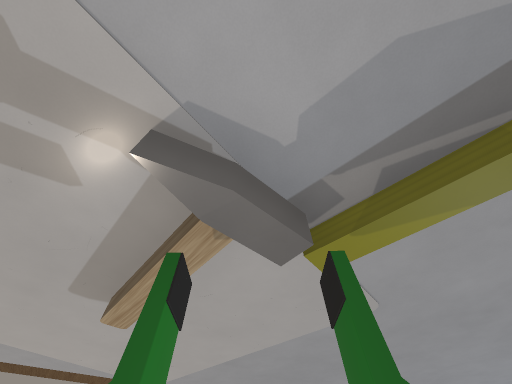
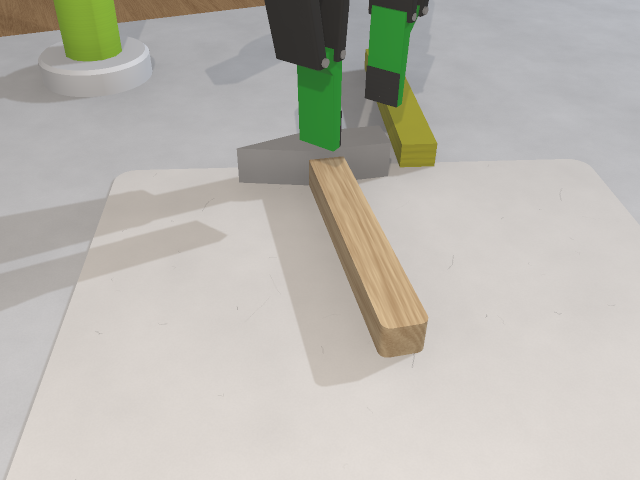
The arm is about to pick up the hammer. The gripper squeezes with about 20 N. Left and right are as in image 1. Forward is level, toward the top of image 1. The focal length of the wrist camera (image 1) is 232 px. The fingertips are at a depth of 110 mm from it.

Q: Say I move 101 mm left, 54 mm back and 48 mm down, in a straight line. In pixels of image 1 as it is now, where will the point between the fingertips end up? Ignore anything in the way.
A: [124, 258]

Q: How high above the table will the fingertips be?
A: -9 mm

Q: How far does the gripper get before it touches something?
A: About 39 mm
